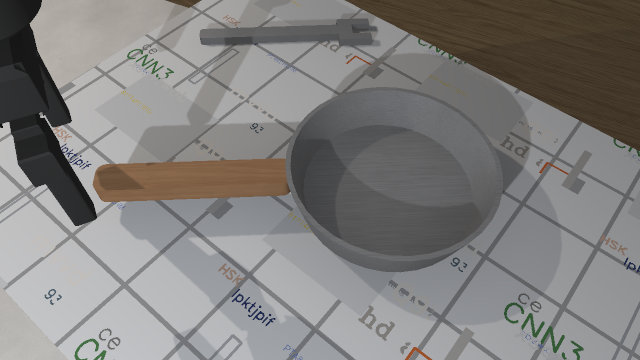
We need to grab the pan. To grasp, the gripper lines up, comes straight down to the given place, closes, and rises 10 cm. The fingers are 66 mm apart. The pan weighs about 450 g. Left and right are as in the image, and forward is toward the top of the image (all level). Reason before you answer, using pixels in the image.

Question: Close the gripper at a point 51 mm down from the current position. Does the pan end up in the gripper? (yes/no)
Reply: Open fingertips: (89, 173) and (109, 247)
Their height above the table: 11 mm
Way in: clear.
The fingers overlap it by 19 mm from their tips.
They meet a corner or a slope.
That's too steep for friction to hold.
Answer: no
